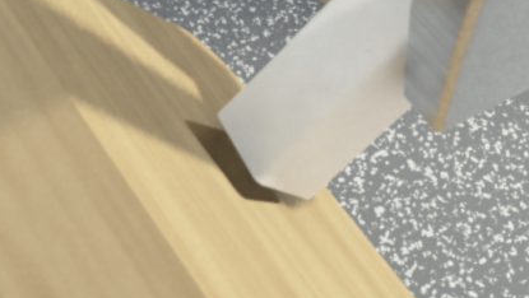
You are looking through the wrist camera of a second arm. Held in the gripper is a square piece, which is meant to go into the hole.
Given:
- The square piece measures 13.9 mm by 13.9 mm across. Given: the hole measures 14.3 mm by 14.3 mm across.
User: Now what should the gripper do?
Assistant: Swing the square piece's back end 6 degrees farther from the camera, pivoting on its tip. Turn it 14 degrees counterclockwise, as seen from its back end. Shift the square piece 2.3 mm up in the image and 6.9 mm closer to the camera. Then slide it straight in.

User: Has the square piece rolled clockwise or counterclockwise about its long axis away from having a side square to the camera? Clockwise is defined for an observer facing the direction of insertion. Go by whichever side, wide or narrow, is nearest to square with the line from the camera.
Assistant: Clockwise

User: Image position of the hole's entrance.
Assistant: (233, 162)

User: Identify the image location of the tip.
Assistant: (264, 156)

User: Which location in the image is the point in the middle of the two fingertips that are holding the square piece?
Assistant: (434, 25)

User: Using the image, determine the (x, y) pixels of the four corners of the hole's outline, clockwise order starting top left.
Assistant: (181, 118), (226, 131), (282, 204), (242, 199)

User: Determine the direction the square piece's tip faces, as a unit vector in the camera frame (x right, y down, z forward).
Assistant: [-0.66, 0.67, 0.33]

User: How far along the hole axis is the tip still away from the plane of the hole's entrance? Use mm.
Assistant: 2.2 mm

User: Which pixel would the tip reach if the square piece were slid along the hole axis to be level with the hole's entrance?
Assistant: (253, 166)
